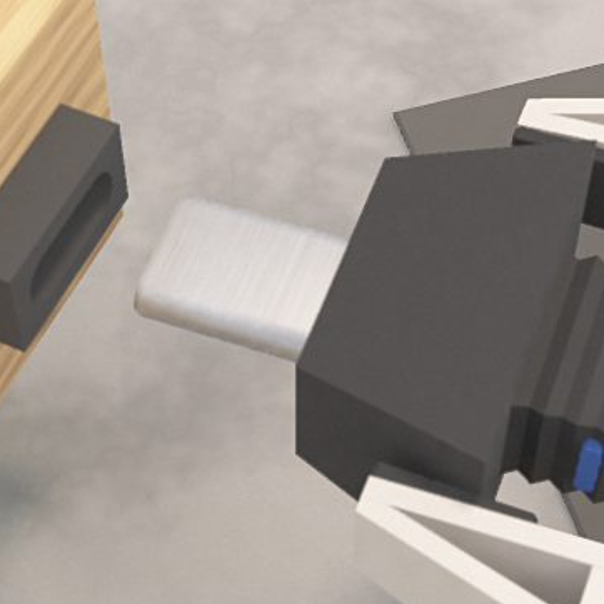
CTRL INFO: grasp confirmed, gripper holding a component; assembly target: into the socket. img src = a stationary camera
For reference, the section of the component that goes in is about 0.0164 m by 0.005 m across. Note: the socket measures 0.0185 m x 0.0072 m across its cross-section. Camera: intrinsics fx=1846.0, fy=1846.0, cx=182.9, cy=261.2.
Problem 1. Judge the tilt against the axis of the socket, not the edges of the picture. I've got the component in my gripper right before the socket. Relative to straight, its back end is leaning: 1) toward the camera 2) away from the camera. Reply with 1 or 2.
2
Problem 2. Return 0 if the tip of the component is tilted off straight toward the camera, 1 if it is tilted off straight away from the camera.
0
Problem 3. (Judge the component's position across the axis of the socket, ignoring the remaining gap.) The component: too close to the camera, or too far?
Too far
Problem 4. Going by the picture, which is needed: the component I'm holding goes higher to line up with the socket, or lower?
lower
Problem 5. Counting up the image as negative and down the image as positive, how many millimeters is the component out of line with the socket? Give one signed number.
-1.9 mm
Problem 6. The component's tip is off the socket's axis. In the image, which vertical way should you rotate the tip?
Up
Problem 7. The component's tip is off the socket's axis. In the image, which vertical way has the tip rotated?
Down
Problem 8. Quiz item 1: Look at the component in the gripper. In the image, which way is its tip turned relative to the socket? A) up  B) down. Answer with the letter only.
B
